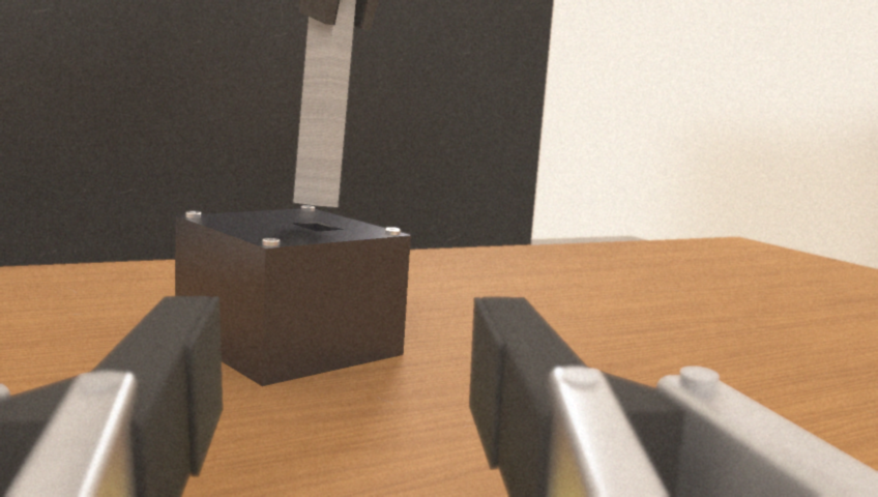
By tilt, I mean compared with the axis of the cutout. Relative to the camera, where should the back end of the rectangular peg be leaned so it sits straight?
Toward the camera

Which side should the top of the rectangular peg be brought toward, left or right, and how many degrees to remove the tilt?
Left, 2.6°

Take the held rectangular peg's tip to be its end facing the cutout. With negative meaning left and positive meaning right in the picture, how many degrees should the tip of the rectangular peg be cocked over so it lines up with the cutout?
2.6°

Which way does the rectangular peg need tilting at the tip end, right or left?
Right

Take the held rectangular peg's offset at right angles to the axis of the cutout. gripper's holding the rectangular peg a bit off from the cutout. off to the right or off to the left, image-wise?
to the left

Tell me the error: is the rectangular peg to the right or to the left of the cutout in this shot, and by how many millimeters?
To the left, 0.9 millimeters
